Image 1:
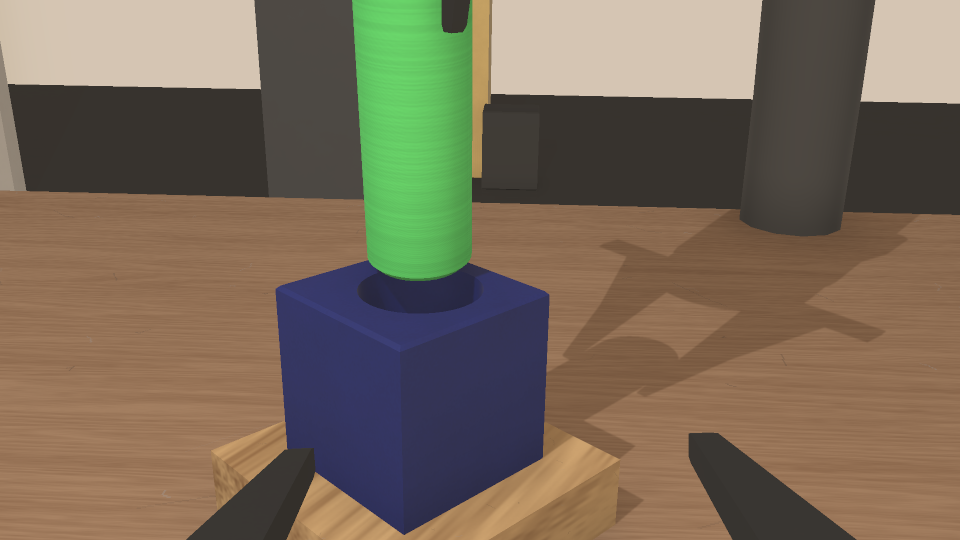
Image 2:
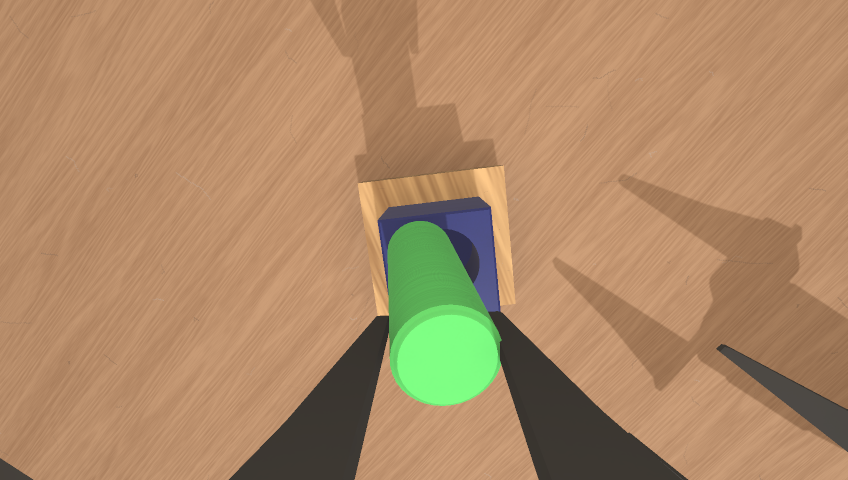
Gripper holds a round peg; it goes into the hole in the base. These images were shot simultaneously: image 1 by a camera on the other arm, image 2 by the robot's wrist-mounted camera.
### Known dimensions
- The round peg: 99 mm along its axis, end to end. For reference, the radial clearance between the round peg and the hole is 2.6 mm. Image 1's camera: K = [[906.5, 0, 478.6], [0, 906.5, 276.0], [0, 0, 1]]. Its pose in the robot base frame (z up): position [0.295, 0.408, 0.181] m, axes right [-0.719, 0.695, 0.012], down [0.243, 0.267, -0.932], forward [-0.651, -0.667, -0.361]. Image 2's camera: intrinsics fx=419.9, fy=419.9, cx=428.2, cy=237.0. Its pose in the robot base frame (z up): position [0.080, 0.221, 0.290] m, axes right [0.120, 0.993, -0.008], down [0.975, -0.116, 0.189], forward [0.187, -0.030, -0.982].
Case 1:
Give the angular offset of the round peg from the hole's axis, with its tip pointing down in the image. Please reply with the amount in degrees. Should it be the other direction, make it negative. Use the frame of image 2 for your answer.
-5.0

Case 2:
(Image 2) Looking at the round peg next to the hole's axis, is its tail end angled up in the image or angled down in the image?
down

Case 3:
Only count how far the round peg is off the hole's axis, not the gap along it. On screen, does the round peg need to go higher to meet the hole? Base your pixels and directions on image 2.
No

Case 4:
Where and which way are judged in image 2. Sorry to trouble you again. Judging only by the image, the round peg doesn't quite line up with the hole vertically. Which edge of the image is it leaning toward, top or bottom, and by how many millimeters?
Top, 8.0 mm

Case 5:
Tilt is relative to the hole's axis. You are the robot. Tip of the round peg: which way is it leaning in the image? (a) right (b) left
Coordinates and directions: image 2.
b

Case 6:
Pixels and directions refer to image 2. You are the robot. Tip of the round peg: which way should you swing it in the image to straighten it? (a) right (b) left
a
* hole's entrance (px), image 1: (420, 288)
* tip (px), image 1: (419, 258)
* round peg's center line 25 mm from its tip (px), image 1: (417, 183)
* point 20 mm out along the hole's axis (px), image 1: (419, 223)
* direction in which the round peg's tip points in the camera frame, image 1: [-0.01, 0.87, 0.49]
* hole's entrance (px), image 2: (443, 264)
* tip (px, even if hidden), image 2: (419, 250)
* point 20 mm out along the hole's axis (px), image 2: (444, 275)
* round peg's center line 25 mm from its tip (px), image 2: (423, 268)
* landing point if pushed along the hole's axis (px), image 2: (419, 249)
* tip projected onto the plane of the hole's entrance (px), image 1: (420, 270)

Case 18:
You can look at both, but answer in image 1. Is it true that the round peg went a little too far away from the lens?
Yes

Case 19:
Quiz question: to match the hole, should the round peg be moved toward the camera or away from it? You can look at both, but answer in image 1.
Toward it
